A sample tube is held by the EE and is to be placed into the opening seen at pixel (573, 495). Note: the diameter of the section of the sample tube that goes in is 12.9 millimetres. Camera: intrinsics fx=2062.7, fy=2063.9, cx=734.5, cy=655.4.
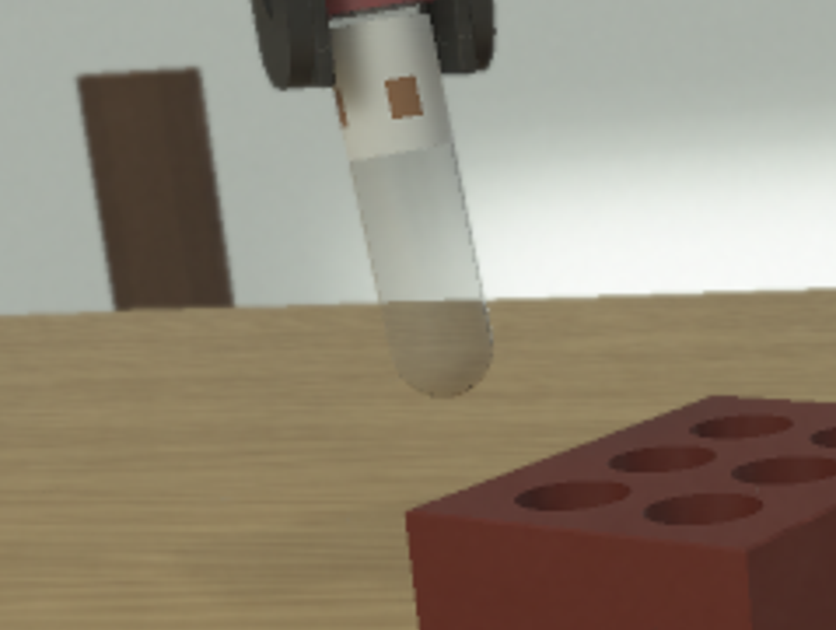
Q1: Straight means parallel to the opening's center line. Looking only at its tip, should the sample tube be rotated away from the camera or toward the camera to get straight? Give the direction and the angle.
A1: Away from the camera, 3.4°
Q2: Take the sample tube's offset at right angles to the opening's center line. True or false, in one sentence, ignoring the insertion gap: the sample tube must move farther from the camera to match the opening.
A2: False, it must not move farther from the camera.
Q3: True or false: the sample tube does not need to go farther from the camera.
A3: True
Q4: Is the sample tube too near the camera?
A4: No
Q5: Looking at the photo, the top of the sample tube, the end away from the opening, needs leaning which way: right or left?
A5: right
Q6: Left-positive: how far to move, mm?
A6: -14 mm
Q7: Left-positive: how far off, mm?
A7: 14 mm
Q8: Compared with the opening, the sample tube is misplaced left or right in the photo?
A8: Left
